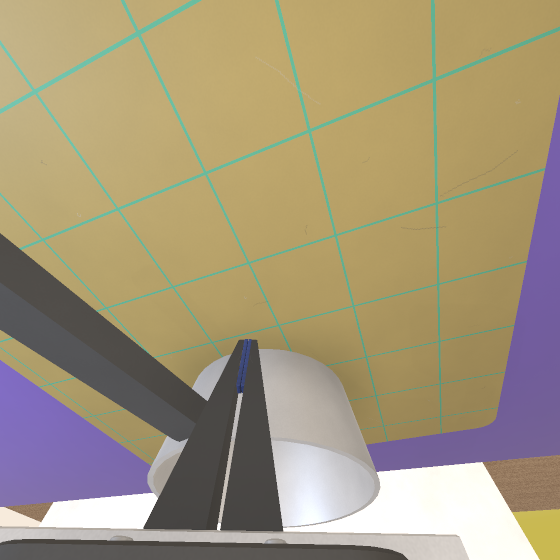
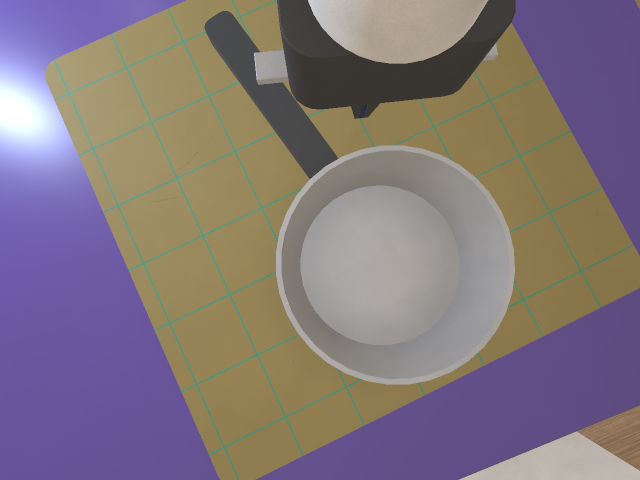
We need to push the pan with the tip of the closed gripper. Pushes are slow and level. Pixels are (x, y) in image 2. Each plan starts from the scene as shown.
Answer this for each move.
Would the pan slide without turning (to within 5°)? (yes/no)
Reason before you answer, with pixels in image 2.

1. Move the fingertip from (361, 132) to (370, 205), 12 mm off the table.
Center of mass: (378, 254)
The line of the push goes through the center of mass.
That leaves almost no lever to turn it.
Answer: yes

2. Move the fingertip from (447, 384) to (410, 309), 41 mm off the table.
Center of mass: (378, 254)
Looking along the push, its line passes 1 mm right of the center of mass.
That leaves almost no lever to turn it.
Answer: yes
